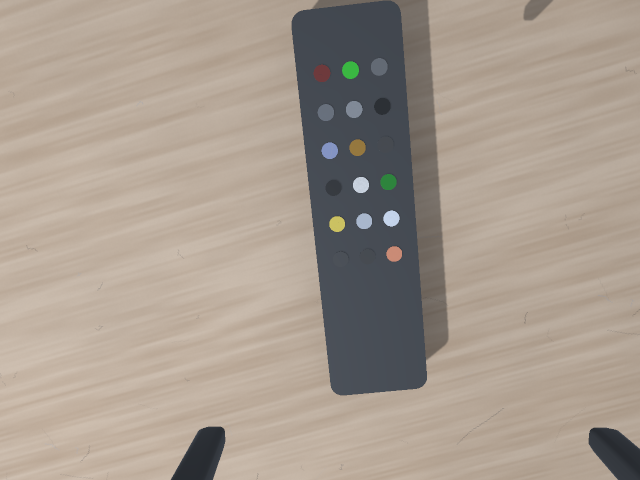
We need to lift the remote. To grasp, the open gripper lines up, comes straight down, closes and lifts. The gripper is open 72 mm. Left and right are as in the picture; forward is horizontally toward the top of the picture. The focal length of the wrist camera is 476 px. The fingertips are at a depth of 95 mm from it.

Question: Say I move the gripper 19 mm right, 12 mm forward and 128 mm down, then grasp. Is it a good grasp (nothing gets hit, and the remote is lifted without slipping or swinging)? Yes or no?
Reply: No
